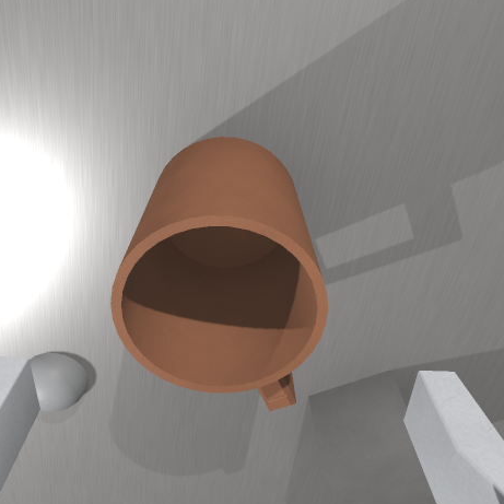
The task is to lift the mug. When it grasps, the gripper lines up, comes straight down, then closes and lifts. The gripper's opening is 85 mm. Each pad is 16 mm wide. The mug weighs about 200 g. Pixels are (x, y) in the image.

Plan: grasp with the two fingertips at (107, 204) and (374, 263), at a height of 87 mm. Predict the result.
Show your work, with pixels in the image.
Way in: clear.
The fingers overlap it by 2 mm from their tips.
They meet a corner or a slope.
That's too steep for friction to hold.
Answer: It slips out as the fingers close.
